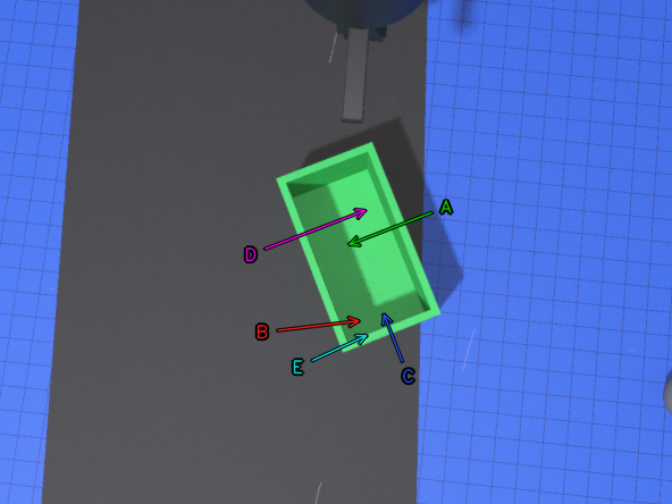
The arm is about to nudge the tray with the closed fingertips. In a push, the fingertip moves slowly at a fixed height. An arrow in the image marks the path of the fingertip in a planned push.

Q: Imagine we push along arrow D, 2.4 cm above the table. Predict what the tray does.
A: It slides, and turns clockwise by about 40° (seen from above).
